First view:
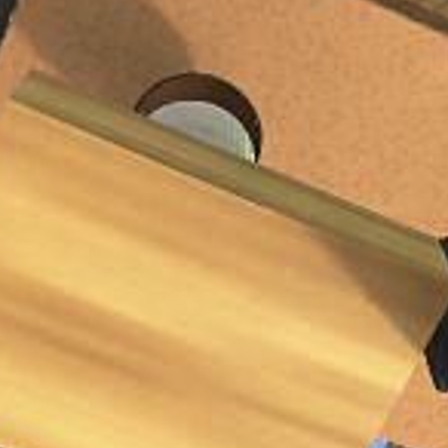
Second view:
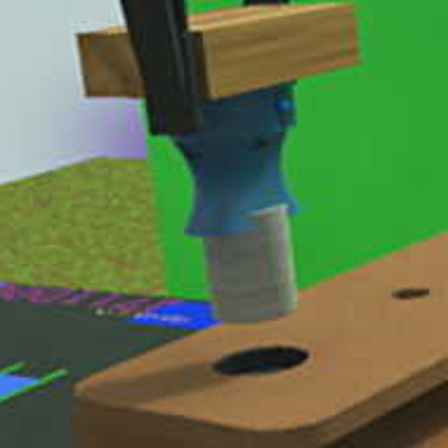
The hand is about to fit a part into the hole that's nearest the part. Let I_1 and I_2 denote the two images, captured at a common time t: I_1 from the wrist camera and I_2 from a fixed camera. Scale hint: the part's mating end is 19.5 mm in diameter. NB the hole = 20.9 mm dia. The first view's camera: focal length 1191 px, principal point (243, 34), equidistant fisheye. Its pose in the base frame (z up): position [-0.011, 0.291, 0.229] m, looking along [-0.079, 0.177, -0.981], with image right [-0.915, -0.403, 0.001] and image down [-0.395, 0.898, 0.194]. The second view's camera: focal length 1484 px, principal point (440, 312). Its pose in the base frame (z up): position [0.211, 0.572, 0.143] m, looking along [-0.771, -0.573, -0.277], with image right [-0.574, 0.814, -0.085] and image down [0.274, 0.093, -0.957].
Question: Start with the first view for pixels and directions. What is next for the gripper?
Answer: It's lined up and straight, so guide it straight in.
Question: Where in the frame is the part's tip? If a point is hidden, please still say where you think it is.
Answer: (191, 160)
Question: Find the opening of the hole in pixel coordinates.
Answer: (194, 138)
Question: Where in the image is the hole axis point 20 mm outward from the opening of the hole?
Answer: (189, 176)
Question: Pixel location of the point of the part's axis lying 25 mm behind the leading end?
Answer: (184, 214)
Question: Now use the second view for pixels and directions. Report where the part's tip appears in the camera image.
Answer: (255, 312)
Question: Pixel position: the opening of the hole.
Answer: (261, 360)
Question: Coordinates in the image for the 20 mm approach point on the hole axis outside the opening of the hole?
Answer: (250, 277)
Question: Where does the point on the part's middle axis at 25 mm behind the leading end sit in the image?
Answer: (242, 205)
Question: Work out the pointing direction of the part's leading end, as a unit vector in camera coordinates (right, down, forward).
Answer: [0.09, 0.96, 0.28]
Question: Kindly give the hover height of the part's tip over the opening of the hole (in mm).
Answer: 11.6 mm
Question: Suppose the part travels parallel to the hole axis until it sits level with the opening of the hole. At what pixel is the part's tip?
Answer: (261, 360)
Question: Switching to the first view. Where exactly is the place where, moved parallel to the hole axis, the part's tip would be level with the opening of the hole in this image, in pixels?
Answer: (194, 139)
